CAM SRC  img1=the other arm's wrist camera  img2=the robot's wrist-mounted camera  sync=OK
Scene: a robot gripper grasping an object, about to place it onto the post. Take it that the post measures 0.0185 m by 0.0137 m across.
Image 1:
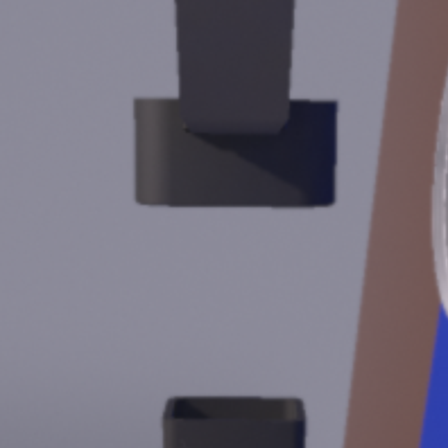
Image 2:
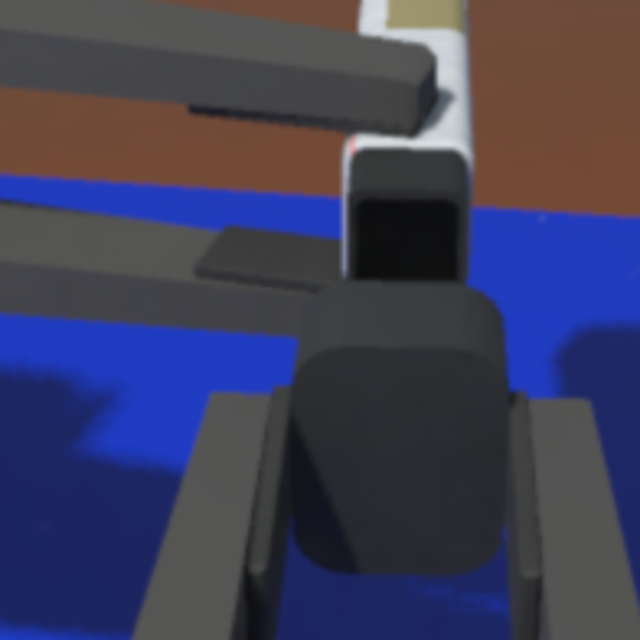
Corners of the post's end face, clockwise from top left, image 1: (168, 396), (302, 397), (307, 421), (161, 420)
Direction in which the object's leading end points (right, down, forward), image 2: [0.01, -0.40, 0.91]
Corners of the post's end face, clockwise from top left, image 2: (345, 188), (468, 190), (464, 337), (345, 335)
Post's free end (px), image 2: (406, 264)
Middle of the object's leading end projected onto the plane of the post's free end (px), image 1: (234, 408)
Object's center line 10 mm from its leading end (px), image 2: (399, 447)
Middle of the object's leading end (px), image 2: (401, 392)

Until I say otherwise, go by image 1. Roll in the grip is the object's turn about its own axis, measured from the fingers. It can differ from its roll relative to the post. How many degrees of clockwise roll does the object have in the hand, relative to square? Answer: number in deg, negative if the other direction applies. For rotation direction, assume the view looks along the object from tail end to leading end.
0
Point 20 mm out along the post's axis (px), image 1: (235, 258)
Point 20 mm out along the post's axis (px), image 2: (402, 353)

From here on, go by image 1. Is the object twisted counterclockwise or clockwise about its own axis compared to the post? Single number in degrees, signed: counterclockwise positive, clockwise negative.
0
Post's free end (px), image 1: (234, 408)
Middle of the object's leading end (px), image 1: (235, 200)

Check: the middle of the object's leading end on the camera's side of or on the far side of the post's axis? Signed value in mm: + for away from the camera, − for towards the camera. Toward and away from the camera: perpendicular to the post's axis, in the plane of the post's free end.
0
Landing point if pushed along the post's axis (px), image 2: (406, 264)
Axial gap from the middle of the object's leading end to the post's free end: 27 mm

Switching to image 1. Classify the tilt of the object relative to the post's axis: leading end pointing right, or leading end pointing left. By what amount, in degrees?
0 deg

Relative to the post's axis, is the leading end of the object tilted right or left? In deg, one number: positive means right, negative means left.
0
